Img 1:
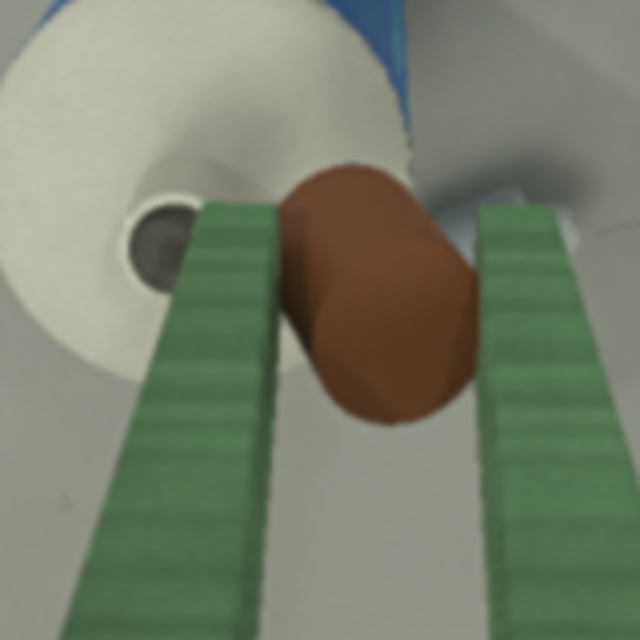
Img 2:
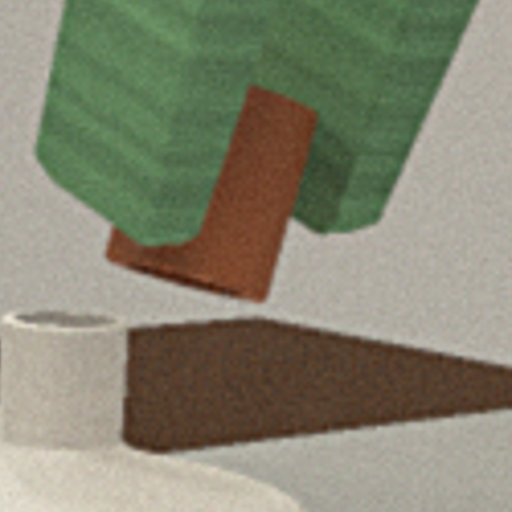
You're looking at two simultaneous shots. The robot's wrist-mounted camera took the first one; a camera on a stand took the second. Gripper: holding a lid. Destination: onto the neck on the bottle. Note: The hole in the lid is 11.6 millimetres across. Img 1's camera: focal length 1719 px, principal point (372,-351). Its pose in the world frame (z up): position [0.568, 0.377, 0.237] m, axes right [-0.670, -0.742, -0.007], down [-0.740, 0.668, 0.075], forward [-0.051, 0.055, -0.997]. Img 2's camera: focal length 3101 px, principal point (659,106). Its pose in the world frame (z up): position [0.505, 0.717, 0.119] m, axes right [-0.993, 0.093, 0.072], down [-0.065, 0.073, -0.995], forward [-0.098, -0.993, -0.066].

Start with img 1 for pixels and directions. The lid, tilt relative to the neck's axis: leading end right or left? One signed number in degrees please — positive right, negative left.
-17
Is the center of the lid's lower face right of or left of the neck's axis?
Right
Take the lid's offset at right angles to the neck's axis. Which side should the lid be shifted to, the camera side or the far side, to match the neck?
The far side, 4.2 mm.
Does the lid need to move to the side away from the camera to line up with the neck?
Yes
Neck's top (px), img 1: (175,249)
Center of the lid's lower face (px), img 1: (343,245)
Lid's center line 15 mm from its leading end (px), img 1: (391,316)
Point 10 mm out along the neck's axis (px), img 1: (161,296)
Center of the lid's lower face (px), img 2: (185,280)
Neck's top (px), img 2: (65,319)
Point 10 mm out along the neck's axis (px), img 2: (72,208)
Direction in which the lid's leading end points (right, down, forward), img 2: [-0.25, 0.95, -0.17]
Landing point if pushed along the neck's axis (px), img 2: (183,306)
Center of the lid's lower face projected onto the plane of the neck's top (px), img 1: (344,234)
